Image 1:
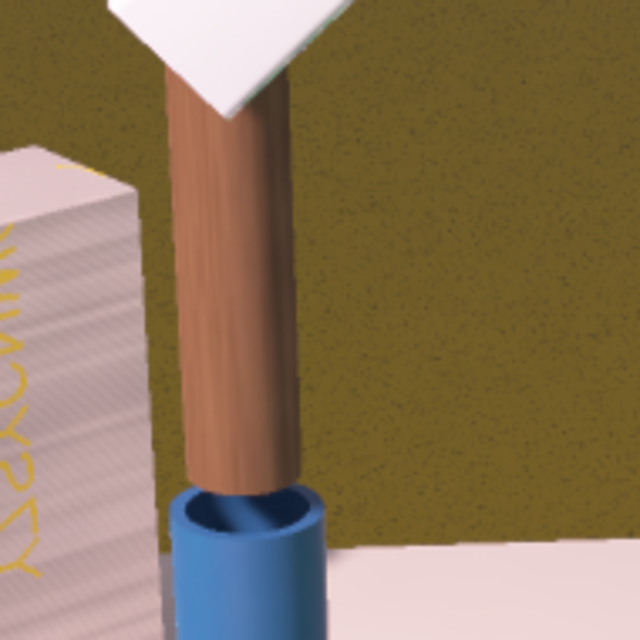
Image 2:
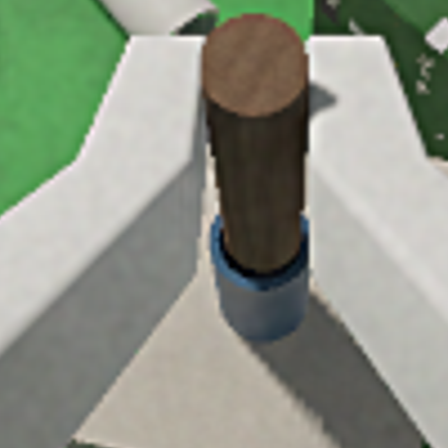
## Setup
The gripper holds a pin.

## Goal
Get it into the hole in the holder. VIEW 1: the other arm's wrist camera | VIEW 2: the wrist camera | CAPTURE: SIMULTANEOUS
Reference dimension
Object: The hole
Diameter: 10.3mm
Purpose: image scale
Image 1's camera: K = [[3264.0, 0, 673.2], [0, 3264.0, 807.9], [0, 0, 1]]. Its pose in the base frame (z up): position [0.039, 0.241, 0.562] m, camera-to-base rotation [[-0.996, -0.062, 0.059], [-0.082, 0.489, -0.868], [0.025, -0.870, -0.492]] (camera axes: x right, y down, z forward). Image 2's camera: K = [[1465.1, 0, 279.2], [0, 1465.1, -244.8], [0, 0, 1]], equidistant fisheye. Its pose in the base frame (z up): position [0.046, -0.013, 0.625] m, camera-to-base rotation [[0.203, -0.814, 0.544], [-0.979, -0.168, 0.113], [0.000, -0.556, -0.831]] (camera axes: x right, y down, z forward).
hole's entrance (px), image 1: (247, 507)
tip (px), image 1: (244, 471)
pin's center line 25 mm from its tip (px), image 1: (231, 178)
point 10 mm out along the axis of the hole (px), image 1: (242, 394)
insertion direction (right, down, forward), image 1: [-0.02, 0.87, 0.49]
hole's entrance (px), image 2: (260, 240)
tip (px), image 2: (263, 233)
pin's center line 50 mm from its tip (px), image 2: (254, 86)
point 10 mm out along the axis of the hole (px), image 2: (259, 218)
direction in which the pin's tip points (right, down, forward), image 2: [0.00, 0.56, 0.83]
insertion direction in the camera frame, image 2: [0.00, 0.56, 0.83]
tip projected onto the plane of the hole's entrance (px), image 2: (263, 239)
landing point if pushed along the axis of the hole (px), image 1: (245, 506)
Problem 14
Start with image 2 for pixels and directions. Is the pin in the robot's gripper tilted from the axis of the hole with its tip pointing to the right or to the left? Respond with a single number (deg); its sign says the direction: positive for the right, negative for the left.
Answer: 0.2
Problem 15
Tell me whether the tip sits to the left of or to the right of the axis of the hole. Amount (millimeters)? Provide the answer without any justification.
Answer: right, 0.3 mm
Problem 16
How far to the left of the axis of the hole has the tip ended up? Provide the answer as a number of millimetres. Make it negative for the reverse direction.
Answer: -0.3
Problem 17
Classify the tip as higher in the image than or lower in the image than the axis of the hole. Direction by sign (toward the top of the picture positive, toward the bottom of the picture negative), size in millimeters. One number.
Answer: 0.1
